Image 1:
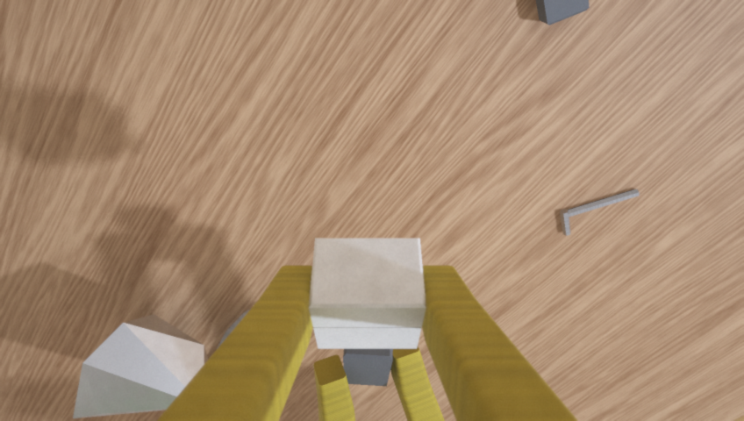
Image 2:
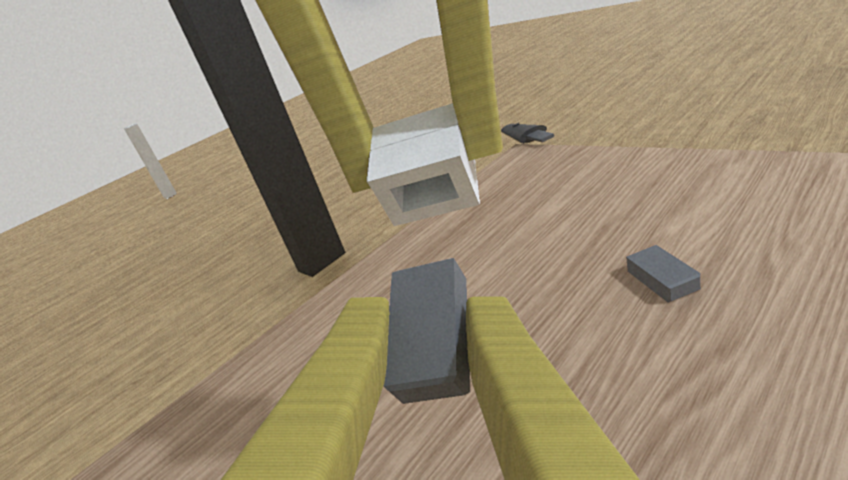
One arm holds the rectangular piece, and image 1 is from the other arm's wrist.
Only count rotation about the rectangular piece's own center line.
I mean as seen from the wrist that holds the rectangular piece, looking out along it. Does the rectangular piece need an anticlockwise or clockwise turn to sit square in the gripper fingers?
Clockwise
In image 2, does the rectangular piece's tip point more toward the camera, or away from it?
Away
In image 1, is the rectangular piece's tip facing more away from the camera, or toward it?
Toward
